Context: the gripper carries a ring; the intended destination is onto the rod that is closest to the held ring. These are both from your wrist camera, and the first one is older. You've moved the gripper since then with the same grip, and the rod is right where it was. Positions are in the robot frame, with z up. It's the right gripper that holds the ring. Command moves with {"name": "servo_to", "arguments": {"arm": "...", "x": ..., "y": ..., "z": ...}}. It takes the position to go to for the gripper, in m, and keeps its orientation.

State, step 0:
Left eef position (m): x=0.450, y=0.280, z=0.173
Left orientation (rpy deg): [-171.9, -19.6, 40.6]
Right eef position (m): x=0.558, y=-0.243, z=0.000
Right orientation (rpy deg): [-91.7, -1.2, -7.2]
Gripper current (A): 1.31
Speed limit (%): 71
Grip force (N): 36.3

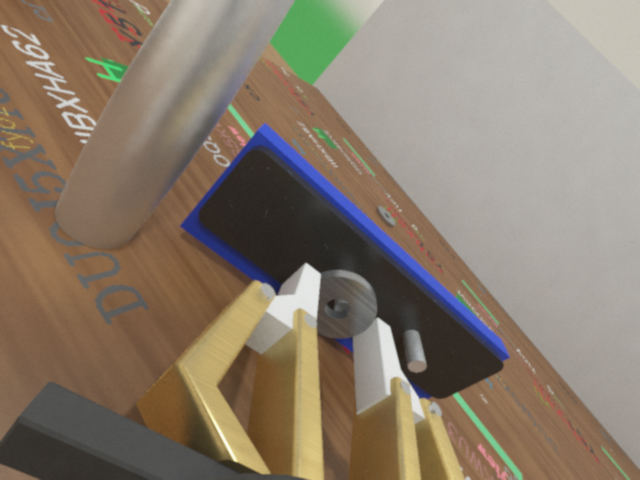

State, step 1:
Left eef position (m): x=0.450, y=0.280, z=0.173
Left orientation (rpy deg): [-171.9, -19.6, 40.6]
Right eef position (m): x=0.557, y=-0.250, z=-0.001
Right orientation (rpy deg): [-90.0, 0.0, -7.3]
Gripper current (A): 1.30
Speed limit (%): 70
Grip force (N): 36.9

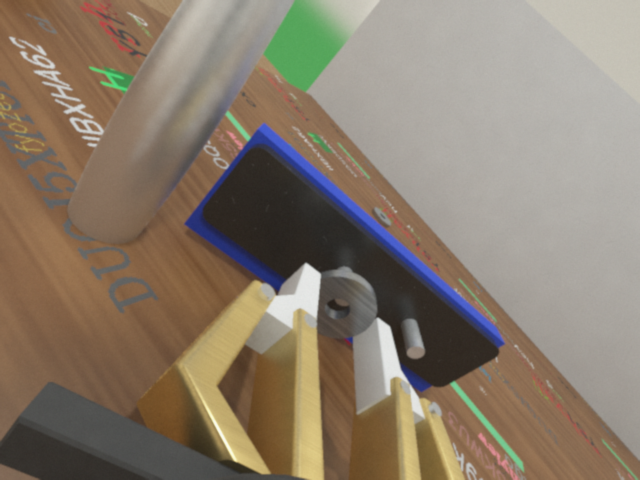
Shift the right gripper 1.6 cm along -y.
{"name": "servo_to", "arguments": {"arm": "right", "x": 0.557, "y": -0.266, "z": -0.001}}
